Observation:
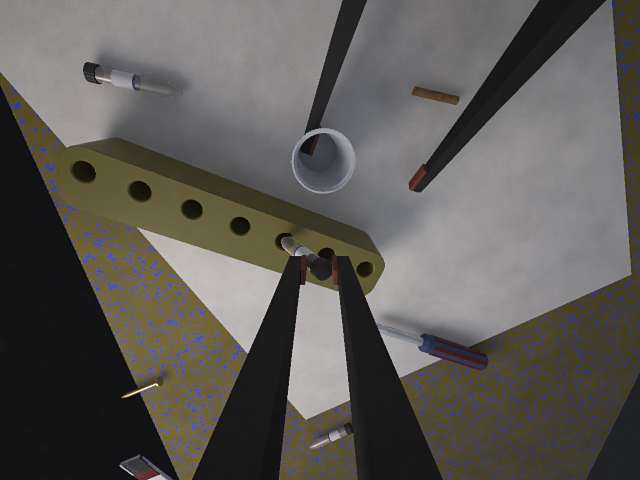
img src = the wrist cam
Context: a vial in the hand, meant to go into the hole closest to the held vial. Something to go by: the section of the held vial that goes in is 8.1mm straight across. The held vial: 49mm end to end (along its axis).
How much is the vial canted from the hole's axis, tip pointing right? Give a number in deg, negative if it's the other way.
-24
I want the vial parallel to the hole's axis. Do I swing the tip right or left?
Right
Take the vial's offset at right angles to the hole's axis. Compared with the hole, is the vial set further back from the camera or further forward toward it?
Further forward
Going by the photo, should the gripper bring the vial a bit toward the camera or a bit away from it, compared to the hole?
A bit away from the camera, 1.9 mm.
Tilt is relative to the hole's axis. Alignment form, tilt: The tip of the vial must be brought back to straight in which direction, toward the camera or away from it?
The tip must be brought back 6° toward the camera.
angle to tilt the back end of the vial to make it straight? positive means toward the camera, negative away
-6°
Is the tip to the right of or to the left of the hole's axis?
Left
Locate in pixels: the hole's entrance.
x=285, y=241
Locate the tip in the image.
x=283, y=239
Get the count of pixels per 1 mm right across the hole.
1.7
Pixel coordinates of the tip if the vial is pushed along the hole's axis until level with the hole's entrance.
x=283, y=238
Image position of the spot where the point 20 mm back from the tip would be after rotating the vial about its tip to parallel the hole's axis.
x=282, y=254
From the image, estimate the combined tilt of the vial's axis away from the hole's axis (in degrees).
24
